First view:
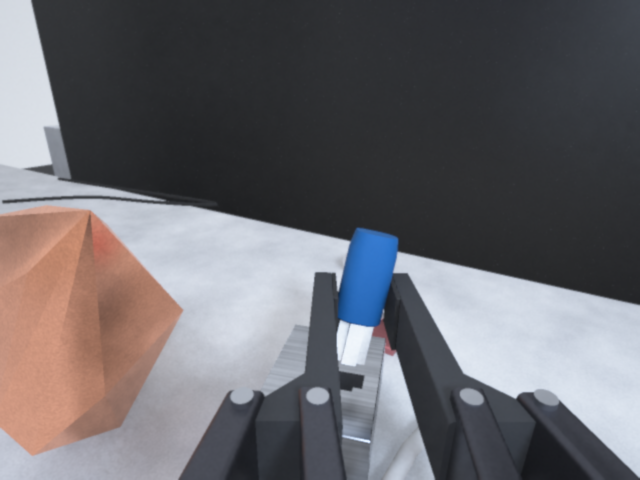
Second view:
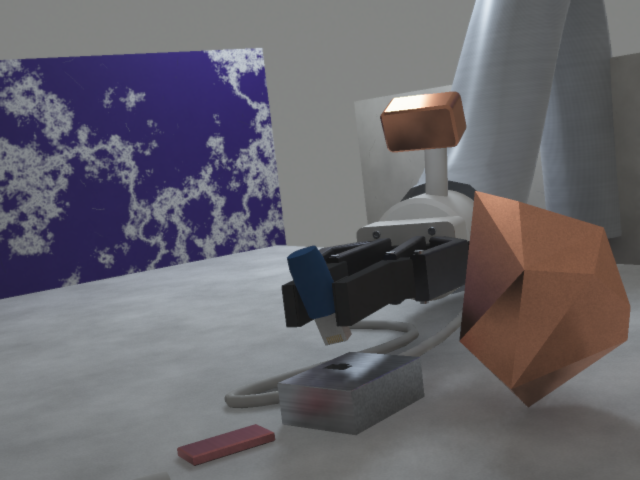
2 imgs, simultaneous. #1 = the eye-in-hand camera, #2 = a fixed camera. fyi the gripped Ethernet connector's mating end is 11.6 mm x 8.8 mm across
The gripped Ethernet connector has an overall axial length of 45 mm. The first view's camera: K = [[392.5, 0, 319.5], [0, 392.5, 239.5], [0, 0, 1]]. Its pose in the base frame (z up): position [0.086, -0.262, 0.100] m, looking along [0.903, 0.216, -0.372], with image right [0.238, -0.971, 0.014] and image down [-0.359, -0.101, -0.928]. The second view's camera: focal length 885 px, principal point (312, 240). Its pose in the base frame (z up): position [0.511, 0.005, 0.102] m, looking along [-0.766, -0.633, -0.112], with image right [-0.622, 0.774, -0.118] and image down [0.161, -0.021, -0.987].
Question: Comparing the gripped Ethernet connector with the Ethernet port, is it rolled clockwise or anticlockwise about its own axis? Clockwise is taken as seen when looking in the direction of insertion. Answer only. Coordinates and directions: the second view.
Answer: Anticlockwise

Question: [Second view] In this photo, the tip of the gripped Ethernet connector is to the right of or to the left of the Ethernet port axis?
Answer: Right

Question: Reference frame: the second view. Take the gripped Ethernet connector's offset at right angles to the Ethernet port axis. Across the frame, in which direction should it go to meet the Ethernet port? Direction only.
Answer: left

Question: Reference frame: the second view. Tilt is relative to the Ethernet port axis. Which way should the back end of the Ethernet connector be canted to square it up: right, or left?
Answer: It should be canted right.

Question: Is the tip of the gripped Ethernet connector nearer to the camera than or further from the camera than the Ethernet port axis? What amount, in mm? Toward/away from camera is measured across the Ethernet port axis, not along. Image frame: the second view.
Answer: 2.3 mm further

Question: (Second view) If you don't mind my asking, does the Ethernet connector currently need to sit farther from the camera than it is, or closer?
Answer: closer

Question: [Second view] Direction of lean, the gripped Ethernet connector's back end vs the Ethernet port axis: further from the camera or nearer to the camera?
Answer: Nearer

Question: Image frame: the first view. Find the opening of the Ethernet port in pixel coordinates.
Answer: (346, 379)

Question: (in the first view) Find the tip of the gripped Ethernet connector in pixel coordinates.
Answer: (346, 357)

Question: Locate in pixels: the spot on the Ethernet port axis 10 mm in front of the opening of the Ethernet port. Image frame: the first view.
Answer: (348, 357)

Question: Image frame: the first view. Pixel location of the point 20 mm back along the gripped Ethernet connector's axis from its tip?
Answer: (359, 304)

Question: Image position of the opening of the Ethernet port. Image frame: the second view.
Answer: (337, 367)

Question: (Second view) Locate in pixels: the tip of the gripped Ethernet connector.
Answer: (338, 340)

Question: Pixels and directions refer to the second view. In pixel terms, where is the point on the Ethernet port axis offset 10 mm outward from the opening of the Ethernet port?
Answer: (335, 345)

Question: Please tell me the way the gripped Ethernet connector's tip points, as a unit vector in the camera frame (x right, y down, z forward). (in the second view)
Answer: [0.38, 0.90, 0.21]

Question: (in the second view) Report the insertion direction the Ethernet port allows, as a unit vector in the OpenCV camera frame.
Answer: [0.12, 0.99, 0.11]

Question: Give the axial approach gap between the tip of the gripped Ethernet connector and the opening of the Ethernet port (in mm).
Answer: 11.9

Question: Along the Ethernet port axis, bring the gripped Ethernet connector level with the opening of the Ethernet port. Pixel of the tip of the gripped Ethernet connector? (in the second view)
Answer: (341, 365)

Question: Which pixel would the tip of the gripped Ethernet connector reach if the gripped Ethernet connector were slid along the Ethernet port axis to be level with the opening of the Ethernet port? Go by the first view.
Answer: (345, 384)
